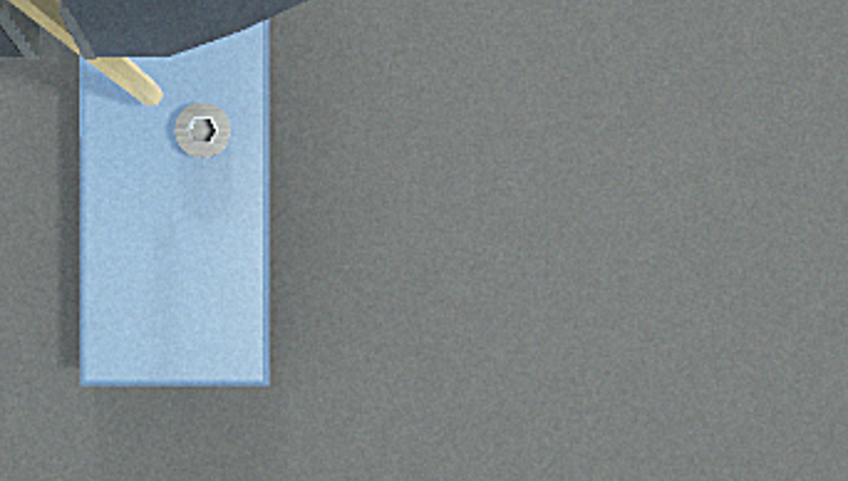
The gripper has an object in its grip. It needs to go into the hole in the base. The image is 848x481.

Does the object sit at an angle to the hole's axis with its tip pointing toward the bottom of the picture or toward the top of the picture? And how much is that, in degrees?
4 deg down

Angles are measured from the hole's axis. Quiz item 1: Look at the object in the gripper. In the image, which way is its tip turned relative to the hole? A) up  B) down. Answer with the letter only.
B

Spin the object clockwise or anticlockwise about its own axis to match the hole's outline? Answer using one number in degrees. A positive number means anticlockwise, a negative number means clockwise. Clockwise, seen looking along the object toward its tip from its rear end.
0

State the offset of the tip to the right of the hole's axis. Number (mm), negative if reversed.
-6.5

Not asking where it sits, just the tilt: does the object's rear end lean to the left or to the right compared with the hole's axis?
Left

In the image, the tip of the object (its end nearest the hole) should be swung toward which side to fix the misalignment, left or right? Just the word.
left

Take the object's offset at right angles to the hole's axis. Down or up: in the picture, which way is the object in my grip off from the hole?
up

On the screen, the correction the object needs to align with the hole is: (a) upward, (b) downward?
(b) downward
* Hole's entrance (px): (202, 130)
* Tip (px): (151, 95)
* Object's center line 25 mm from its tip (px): (116, 65)
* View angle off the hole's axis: 2 deg
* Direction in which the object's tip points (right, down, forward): [0.10, 0.07, 0.99]
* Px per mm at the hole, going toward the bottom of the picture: 7.5
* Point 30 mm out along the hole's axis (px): (197, 121)

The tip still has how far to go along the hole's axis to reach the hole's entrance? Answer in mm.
Hard to tell when looking along the axis: roughly 0 to 18 mm. A look from the side would settle it.
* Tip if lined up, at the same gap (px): (202, 129)
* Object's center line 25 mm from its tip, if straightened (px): (138, 82)
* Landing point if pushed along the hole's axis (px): (153, 97)
